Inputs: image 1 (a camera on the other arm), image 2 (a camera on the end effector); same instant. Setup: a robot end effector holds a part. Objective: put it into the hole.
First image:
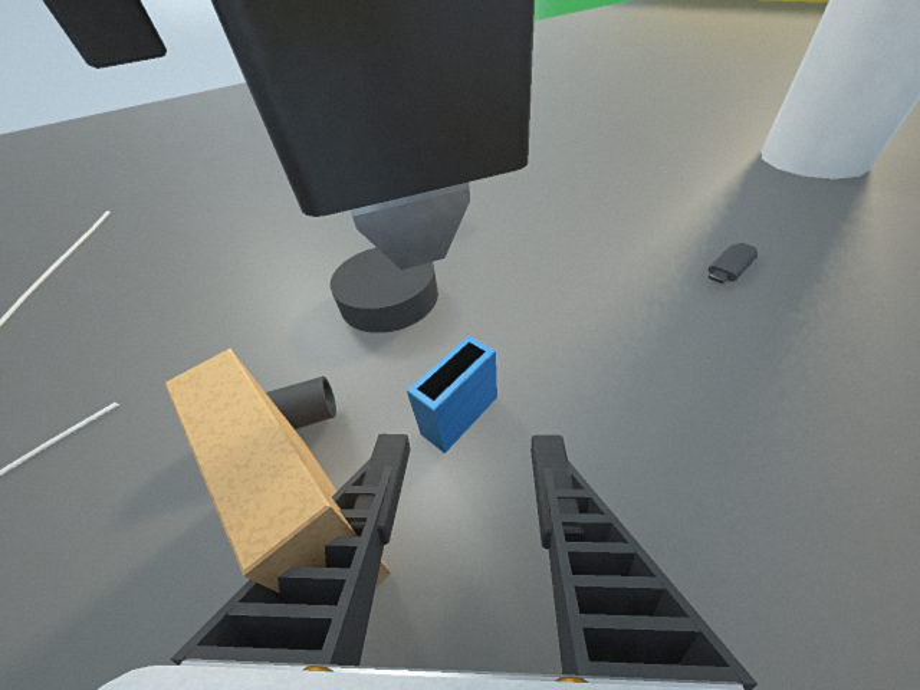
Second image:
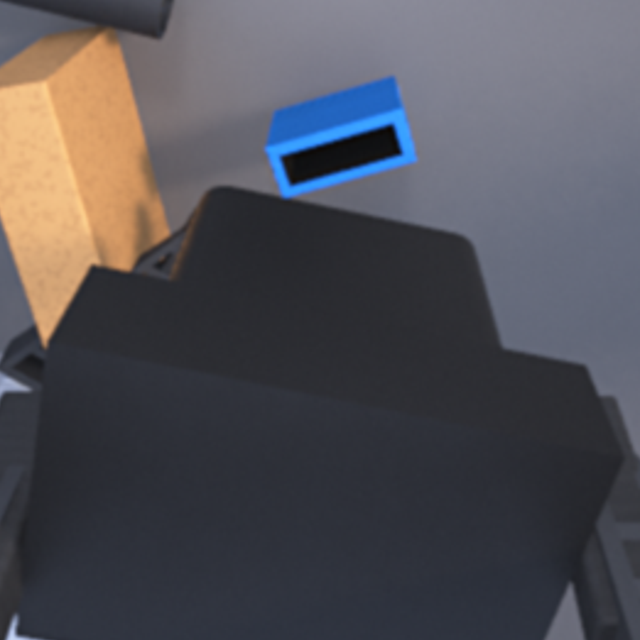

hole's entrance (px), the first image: (452, 369)
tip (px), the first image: (421, 261)
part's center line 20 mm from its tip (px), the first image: (406, 186)
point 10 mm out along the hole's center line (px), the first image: (449, 350)
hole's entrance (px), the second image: (340, 155)
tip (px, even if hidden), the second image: (320, 245)
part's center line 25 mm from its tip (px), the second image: (315, 318)
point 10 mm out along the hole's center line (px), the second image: (340, 170)
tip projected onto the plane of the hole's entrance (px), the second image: (325, 156)
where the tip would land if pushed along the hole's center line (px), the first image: (443, 374)

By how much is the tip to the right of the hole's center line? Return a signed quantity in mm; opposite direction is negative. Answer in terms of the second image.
-3.6

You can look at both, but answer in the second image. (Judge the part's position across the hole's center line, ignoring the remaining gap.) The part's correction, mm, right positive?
3.6 mm

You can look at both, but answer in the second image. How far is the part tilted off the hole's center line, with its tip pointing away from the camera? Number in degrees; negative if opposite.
-1

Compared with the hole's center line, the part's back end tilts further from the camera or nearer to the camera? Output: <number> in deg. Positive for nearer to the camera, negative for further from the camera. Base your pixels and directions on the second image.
-1

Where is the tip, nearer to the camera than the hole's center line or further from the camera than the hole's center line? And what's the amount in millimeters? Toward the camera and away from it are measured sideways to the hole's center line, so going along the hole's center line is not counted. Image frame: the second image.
0.3 mm further

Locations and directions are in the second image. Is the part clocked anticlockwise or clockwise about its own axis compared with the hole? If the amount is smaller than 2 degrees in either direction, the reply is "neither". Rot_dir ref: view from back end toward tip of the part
clockwise

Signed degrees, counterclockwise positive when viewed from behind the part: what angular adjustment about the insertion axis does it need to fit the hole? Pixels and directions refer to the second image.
+30

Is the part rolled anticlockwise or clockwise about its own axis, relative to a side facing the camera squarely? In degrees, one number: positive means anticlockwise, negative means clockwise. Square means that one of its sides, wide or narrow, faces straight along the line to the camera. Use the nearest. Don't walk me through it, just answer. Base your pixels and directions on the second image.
-8

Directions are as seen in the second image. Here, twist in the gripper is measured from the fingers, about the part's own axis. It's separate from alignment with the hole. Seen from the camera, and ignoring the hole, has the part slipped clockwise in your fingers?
Yes

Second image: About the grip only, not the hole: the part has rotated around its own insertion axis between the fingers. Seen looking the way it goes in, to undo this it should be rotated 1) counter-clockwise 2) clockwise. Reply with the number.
1

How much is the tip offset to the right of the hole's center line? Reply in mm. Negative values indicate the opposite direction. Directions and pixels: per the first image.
-3.3

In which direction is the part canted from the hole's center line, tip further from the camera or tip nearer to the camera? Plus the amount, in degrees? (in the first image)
1 degree further
